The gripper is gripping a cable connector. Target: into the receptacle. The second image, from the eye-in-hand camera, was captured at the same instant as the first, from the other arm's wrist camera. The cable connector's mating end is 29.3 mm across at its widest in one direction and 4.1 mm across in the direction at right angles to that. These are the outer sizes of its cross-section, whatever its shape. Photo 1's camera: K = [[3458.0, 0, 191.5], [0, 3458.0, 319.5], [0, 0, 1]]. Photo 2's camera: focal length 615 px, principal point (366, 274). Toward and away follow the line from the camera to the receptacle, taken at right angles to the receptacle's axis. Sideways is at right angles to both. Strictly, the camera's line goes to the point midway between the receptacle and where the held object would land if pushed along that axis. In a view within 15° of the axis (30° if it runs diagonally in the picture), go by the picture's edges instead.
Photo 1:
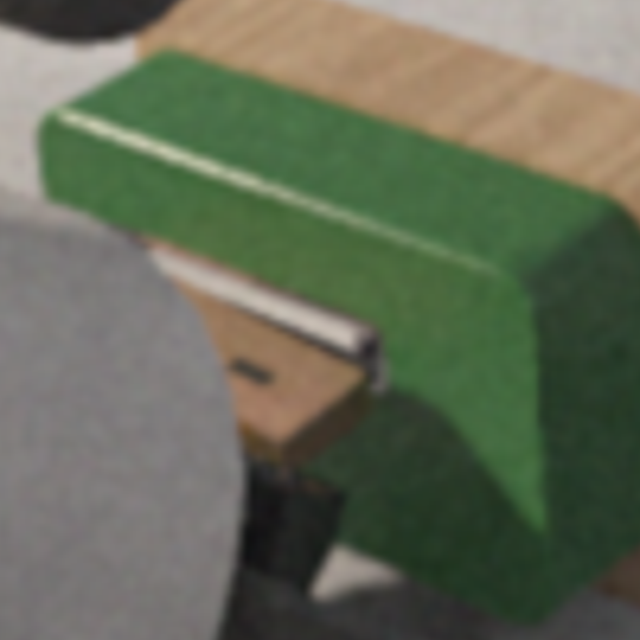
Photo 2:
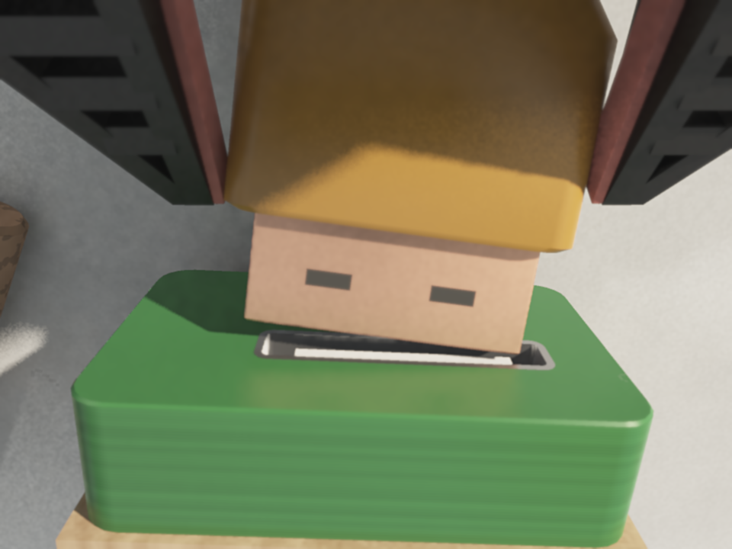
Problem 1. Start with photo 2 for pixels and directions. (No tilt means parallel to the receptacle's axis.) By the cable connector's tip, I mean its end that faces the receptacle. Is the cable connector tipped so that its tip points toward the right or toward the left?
Its tip points toward the left.

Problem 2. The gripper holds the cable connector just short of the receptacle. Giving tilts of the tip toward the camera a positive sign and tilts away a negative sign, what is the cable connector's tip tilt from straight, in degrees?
+9°

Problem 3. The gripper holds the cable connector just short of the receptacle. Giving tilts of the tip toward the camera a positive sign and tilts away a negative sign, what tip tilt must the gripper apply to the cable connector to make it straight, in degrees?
-9°

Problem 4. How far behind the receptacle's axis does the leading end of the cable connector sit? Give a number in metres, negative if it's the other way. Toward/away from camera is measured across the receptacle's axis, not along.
0.0005
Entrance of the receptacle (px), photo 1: (240, 304)
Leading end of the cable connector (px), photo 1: (249, 329)
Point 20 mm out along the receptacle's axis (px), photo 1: (73, 411)
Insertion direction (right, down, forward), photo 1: [0.68, -0.43, 0.60]
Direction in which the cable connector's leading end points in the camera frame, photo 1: [0.72, -0.52, 0.46]
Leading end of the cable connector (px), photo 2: (382, 331)
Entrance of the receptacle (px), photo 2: (404, 349)
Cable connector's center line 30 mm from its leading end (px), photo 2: (427, 40)
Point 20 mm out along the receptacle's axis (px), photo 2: (419, 165)
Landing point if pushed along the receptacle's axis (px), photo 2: (381, 345)
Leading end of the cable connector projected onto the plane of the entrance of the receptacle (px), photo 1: (262, 320)
